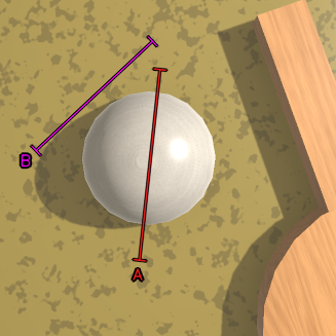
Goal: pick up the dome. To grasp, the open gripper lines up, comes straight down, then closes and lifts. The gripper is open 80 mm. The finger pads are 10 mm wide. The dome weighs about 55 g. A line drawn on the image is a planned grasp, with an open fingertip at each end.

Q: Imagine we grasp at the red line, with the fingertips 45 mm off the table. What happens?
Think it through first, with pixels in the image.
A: Open fingertips: (139, 260) and (159, 69)
Way in: clear.
Between the pads: nothing. They close 10 mm short of it.
Answer: The fingers miss it, and close on air.
